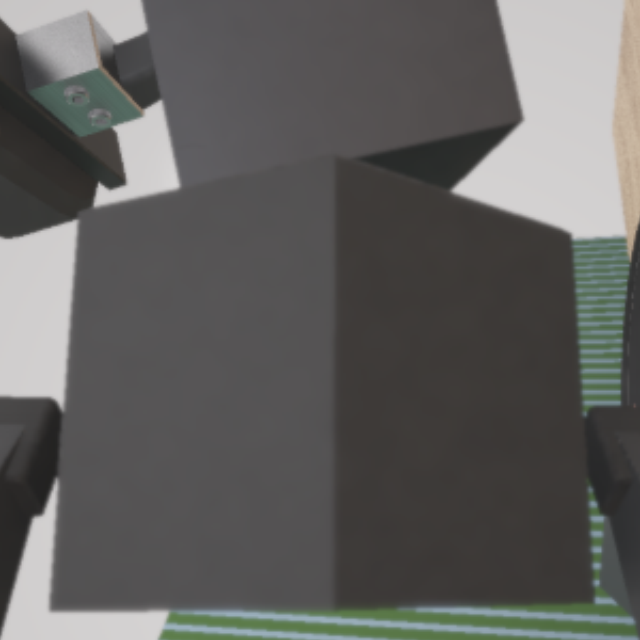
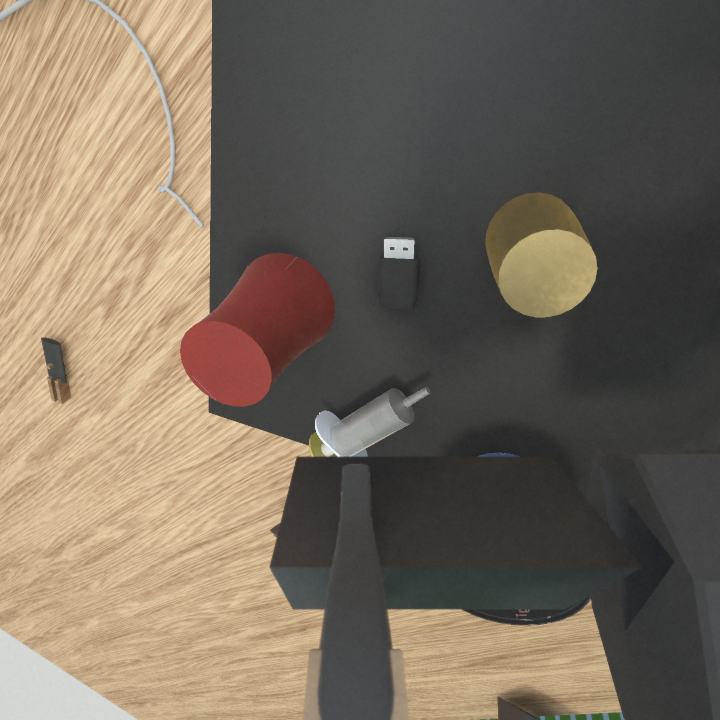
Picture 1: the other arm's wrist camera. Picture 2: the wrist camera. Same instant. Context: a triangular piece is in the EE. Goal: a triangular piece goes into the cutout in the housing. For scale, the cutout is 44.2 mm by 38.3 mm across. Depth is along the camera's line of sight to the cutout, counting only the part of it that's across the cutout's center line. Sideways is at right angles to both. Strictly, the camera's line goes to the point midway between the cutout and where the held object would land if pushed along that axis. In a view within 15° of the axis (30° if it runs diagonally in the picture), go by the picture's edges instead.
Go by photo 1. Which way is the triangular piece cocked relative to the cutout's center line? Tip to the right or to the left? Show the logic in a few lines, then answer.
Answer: Tip at (359, 205)
20 mm back along its center line: (330, 72)
If it were straight, that would be at (359, 81)
The difference has a component of 28.3 px to the left
At about 6.89 px/mm, that's 28.3 / 6.89 = 4.1 mm
Its back end leans asin(4.1 / 20) = 12° that way, so its tip points to the right
Answer: right

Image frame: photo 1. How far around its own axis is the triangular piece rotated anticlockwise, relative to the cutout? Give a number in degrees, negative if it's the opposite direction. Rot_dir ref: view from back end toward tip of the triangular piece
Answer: -7

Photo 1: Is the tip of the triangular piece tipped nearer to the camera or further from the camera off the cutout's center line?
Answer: further

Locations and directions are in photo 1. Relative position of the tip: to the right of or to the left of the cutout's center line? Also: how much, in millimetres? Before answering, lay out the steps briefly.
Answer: Tip at (359, 205), cutout at (341, 274)
Gap along the axis ≈ 10.6 mm
Pushed straight in, it lands at (360, 275)
Its miss has a component of 18.7 px to the right
Scale that way ≈ 7.17 px/mm
Offset = 18.7 / 7.17 = 2.6 mm
Answer: right, 2.6 mm
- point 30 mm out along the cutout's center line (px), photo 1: (341, 84)
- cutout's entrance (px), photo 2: (628, 548)
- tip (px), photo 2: (580, 540)
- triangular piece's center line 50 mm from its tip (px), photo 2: (395, 540)
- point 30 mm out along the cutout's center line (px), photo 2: (505, 543)
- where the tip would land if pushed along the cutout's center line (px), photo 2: (624, 541)
